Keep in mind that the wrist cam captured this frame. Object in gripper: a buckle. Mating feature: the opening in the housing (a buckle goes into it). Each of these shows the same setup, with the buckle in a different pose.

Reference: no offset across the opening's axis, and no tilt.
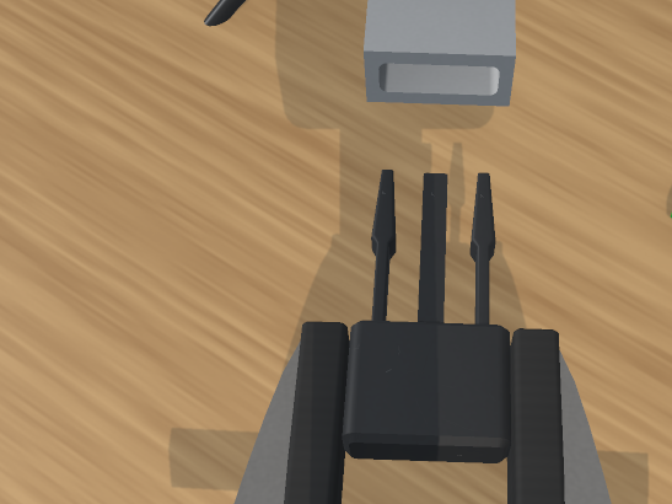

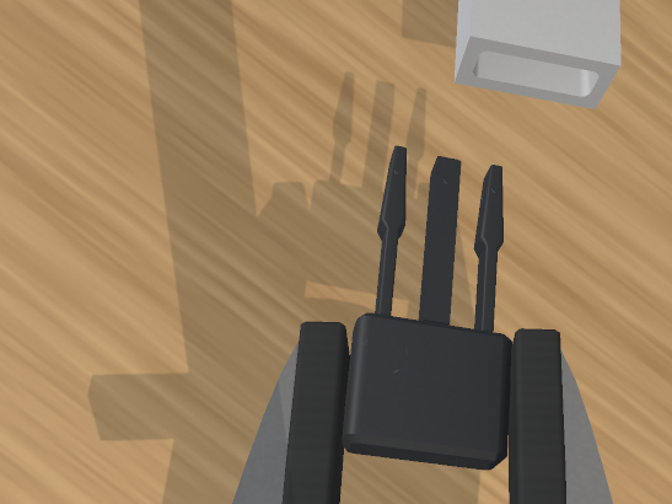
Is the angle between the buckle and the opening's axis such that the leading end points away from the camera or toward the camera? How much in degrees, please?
1 deg toward
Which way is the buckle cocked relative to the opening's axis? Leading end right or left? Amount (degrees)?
1 deg right
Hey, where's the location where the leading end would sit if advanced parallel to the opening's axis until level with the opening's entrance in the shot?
(451, 60)
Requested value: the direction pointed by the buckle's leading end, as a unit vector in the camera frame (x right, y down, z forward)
[0.07, -0.95, 0.29]
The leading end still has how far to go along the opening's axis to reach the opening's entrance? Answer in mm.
20.2 mm

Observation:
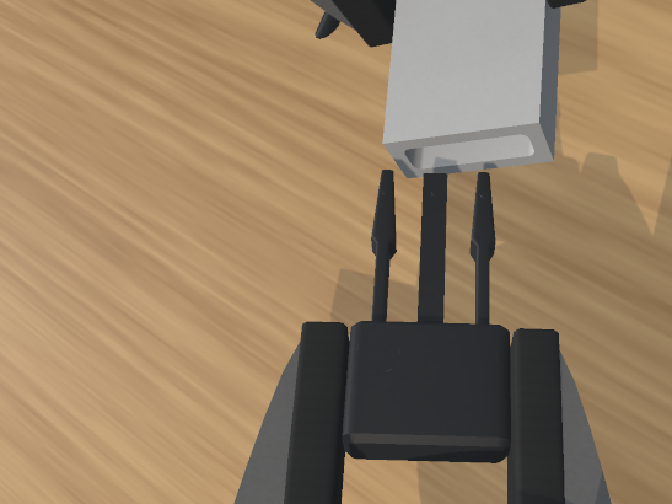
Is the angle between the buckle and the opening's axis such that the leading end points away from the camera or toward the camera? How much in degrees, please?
12 deg away
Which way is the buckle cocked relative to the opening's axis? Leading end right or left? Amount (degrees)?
2 deg left
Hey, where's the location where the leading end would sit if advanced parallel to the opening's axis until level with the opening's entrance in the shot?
(437, 156)
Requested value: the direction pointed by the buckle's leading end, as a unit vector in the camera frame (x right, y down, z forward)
[0.03, -0.91, 0.42]
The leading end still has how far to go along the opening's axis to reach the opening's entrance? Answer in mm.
4.4 mm

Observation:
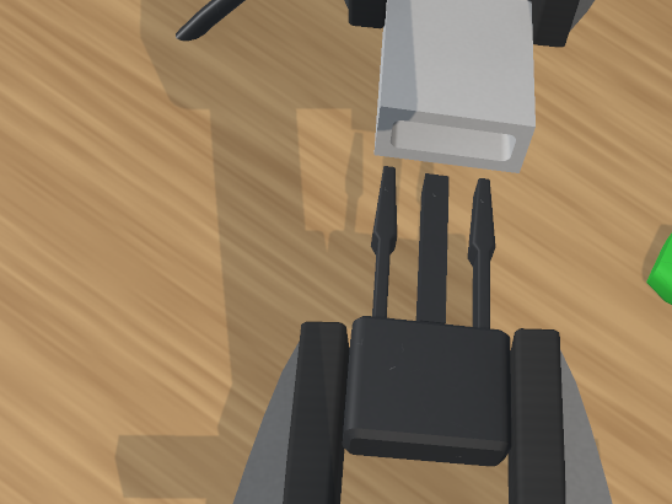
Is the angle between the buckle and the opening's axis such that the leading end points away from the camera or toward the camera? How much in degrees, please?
0 deg
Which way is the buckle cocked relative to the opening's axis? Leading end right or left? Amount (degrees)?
0 deg
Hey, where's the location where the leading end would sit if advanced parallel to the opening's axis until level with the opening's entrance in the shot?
(436, 139)
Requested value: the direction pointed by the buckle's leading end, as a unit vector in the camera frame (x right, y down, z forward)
[0.03, -0.90, 0.42]
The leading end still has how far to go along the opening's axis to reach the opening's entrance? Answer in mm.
9.2 mm

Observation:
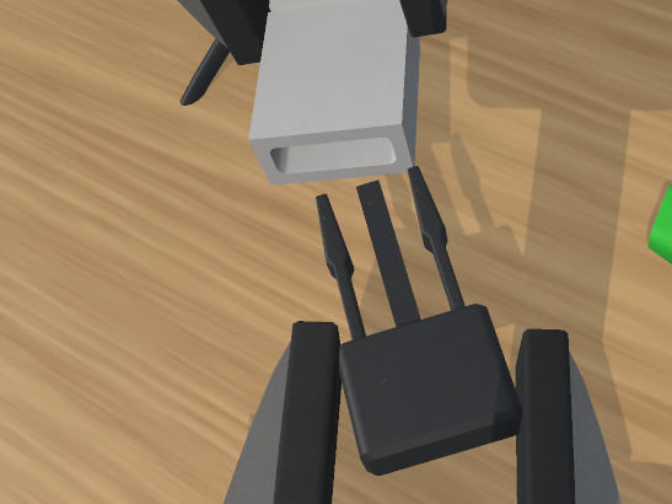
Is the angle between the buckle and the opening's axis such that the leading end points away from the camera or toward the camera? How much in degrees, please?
5 deg away
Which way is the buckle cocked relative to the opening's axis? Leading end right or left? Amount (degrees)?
16 deg left
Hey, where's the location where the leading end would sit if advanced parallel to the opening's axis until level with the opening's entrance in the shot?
(372, 156)
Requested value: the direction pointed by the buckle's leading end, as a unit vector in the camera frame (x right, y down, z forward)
[-0.25, -0.86, 0.44]
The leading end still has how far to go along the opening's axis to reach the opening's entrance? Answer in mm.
7.2 mm

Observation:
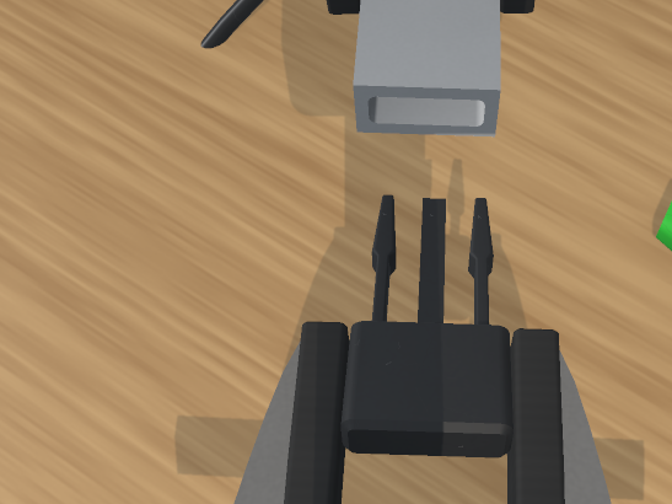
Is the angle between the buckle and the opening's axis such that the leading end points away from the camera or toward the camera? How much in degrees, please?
11 deg away
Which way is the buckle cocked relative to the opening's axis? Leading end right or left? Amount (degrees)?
0 deg
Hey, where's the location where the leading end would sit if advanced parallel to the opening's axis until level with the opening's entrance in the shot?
(437, 111)
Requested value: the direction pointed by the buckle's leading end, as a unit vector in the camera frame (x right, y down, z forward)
[0.03, -0.82, 0.57]
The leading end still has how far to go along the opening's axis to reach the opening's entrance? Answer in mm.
21.5 mm

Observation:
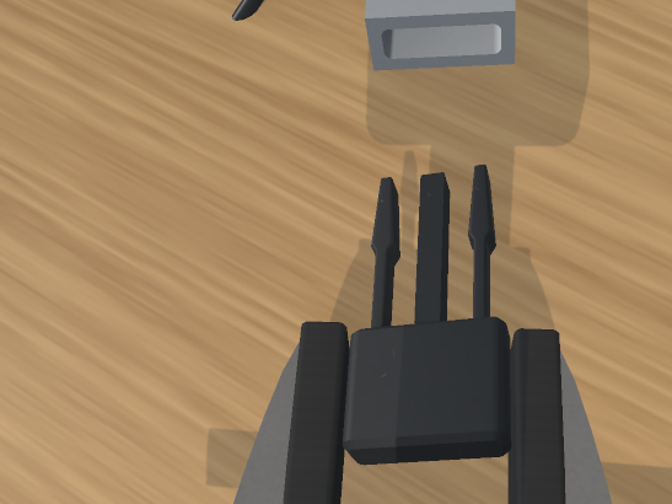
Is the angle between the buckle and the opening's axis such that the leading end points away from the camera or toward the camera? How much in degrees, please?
0 deg
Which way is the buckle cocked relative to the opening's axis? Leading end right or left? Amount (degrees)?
0 deg
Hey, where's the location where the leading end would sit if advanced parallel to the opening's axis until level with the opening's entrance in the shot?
(440, 50)
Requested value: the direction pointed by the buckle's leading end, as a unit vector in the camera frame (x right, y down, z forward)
[0.03, -0.91, 0.42]
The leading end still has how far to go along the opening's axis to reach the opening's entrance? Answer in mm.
29.3 mm

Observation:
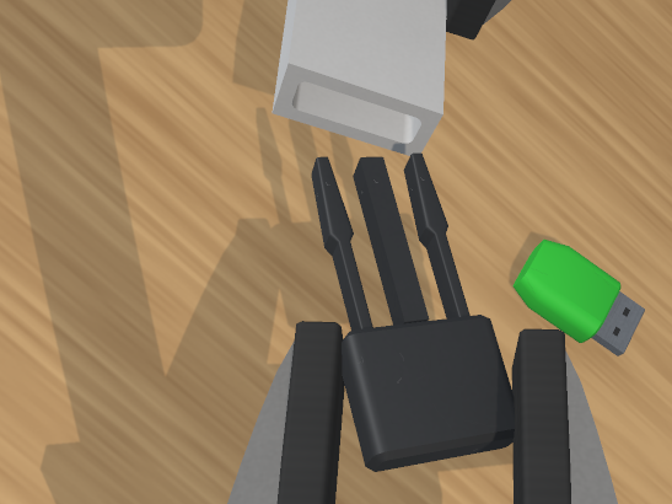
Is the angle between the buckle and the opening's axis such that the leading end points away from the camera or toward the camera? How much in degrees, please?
8 deg toward
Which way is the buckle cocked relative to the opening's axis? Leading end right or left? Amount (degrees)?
18 deg left
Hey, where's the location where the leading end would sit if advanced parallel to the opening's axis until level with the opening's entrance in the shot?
(371, 111)
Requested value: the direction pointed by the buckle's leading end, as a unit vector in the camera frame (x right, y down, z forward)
[-0.26, -0.94, 0.24]
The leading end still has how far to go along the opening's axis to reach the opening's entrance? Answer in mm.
10.9 mm
